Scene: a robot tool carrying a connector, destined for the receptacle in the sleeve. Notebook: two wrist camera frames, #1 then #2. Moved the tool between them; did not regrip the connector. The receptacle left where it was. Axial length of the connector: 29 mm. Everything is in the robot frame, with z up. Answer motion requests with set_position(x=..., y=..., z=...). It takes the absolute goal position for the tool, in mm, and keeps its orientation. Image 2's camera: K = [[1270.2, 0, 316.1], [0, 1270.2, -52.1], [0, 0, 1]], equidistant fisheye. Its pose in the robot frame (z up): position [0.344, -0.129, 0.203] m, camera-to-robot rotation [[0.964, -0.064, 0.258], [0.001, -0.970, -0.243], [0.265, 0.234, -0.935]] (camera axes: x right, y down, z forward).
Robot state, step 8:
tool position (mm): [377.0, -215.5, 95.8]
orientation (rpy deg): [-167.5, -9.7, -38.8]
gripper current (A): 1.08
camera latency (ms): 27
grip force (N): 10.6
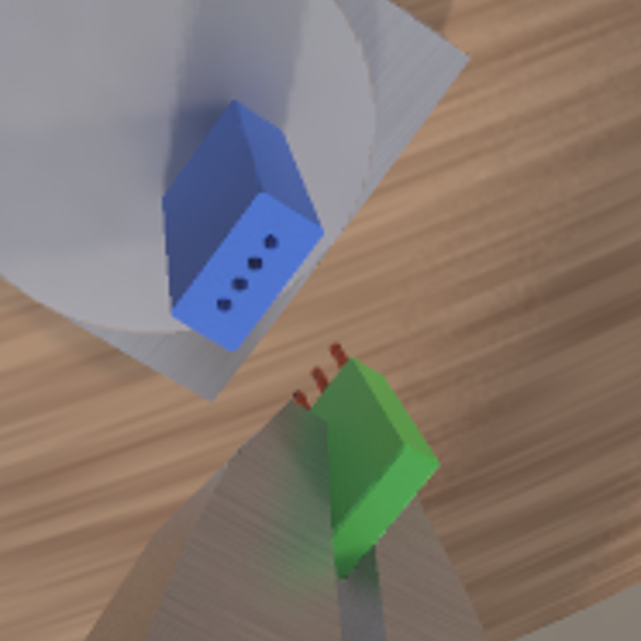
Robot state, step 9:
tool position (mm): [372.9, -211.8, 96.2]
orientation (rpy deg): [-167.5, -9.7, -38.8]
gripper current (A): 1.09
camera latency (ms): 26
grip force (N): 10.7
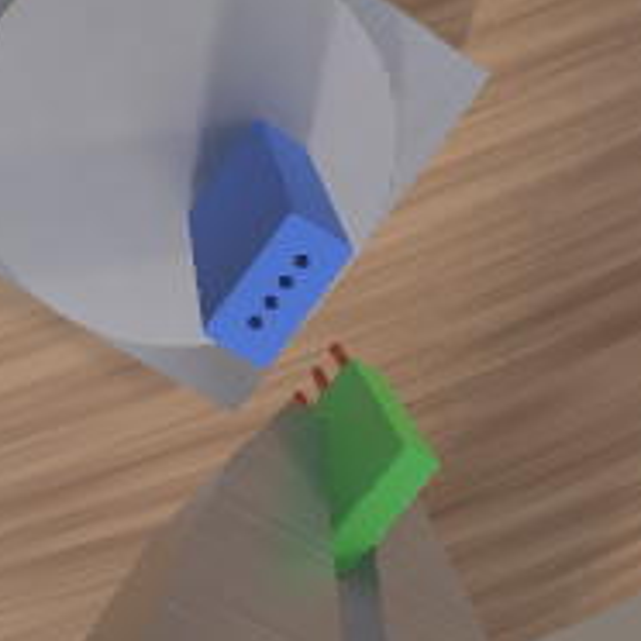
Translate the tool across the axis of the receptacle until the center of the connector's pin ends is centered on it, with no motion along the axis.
set_position(x=372.3, y=-210.9, z=96.0)
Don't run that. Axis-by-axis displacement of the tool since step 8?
[-4.1, 3.7, 0.4]
